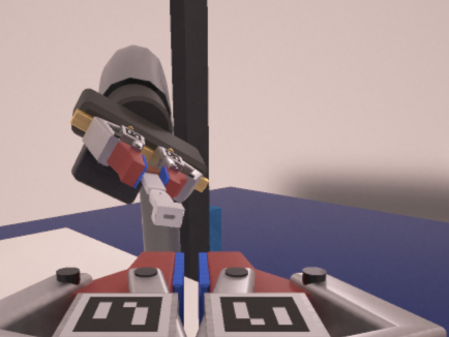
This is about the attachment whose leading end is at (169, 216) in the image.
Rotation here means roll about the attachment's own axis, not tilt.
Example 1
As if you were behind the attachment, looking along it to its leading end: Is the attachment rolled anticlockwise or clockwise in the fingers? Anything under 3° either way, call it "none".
clockwise
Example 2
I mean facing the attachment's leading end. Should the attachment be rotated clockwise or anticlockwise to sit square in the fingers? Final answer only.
clockwise
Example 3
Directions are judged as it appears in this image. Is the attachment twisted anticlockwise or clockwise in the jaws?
anticlockwise
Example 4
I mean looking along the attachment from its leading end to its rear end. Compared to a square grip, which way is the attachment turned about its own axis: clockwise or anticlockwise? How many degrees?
19° anticlockwise
